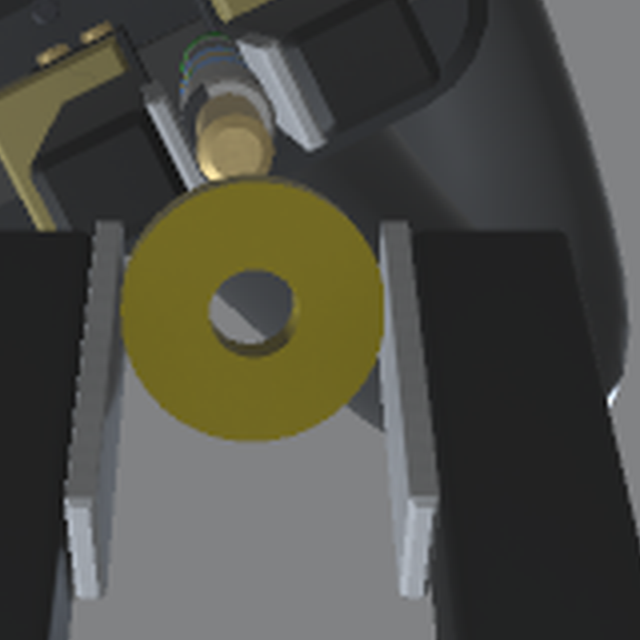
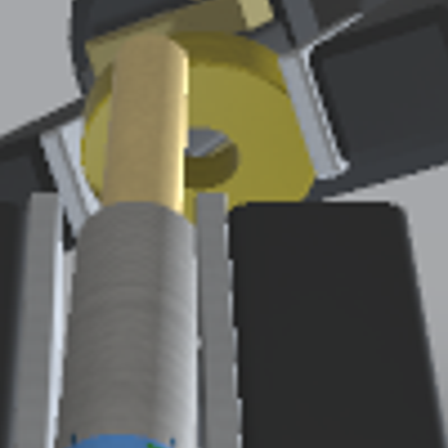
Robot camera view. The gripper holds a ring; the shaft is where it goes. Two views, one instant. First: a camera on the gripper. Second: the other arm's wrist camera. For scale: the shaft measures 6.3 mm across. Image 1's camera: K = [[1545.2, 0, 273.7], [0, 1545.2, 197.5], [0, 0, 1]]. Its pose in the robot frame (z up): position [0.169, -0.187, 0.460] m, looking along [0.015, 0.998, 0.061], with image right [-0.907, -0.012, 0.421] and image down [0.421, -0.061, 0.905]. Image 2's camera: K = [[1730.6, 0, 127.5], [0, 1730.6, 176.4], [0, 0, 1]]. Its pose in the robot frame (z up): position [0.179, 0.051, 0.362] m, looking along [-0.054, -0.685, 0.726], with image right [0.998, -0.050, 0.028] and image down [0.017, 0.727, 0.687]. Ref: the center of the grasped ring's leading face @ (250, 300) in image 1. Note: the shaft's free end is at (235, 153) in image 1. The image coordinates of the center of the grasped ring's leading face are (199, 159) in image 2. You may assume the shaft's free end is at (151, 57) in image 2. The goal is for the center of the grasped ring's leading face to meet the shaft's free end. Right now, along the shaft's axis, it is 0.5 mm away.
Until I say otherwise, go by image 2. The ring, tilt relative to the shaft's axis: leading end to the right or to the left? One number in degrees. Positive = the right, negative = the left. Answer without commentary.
2
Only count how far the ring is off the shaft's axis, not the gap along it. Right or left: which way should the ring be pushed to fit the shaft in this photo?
It should be pushed to the left.
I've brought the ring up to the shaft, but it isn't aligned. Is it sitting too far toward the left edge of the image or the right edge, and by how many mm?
The right edge, 4.6 mm
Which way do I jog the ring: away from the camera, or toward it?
toward
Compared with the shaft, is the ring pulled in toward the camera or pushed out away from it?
Pushed out
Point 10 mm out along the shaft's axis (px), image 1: (239, 169)
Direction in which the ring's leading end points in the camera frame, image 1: [-0.08, -0.15, 0.99]
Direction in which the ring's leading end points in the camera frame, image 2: [-0.03, 0.65, -0.76]
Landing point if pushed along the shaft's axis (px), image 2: (199, 162)
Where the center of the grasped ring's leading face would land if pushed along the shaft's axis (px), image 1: (250, 299)
